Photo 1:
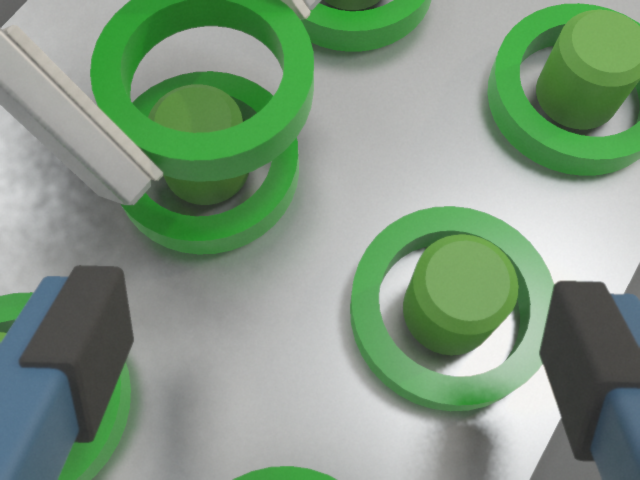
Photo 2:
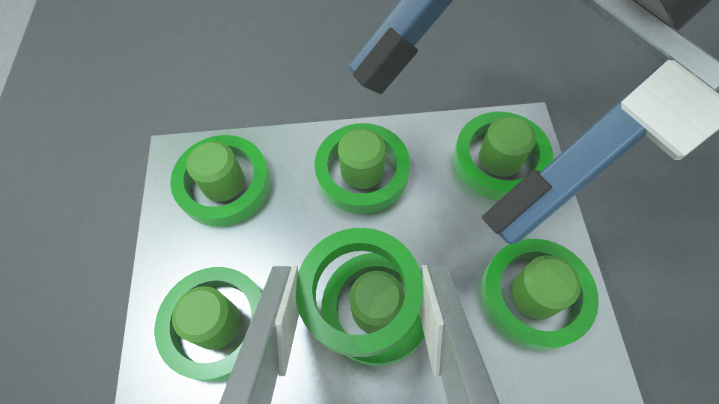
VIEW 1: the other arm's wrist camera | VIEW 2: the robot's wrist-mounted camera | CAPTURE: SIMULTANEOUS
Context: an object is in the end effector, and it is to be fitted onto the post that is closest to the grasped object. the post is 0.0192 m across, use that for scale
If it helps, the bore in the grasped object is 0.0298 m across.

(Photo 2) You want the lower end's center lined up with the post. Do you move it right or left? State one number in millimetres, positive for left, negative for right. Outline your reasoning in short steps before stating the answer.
Lower end at (360, 293), post at (377, 296)
Gap along the axis ≈ 4.2 mm
Pushed straight on, it lands at (360, 296)
Its miss has a component of 16.6 px left
Scale that way ≈ 2.93 px/mm
Offset = 16.6 / 2.93 = 5.7 mm
=> -5.7
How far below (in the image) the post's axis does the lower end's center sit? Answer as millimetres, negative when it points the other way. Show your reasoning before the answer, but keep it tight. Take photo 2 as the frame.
Lower end at (360, 293), post at (377, 296)
Gap along the axis ≈ 4.2 mm
Pushed straight on, it lands at (360, 296)
Its miss has a component of 0.3 px down in the image
Scale that way ≈ 2.89 px/mm
Offset = 0.3 / 2.89 = 0.1 mm
=> 0.1
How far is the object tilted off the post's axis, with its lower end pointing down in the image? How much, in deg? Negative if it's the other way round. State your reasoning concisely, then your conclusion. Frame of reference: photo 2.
Lower end at (360, 293)
10 mm back along its center line: (358, 285)
If it were straight, that would be at (359, 285)
The difference has a component of 0.2 px down in the image
At about 3.12 px/mm, that's 0.2 / 3.12 = 0.1 mm
Its back end leans asin(0.1 / 10) = 1° that way, so its lower end points up in the image
=> -1
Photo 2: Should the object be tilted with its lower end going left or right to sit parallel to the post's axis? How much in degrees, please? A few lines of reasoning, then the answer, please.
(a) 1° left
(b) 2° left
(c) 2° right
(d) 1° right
Lower end at (360, 293)
10 mm back along its center line: (358, 285)
If it were straight, that would be at (359, 285)
The difference has a component of 1.2 px left
At about 3.19 px/mm, that's 1.2 / 3.19 = 0.4 mm
Its back end leans asin(0.4 / 10) = 2° that way, so its lower end points right
=> b
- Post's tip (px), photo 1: (192, 120)
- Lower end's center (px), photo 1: (208, 88)
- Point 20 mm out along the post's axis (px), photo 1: (173, 59)
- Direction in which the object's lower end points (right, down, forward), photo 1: [-0.02, 0.39, 0.92]
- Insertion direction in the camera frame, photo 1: [0.00, 0.36, 0.93]
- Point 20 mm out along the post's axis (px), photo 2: (377, 279)
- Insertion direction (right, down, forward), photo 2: [0.03, 0.44, 0.90]
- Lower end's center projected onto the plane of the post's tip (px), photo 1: (211, 100)
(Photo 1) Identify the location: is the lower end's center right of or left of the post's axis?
Right
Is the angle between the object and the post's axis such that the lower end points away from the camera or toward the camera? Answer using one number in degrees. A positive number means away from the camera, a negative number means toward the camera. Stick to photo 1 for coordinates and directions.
-1
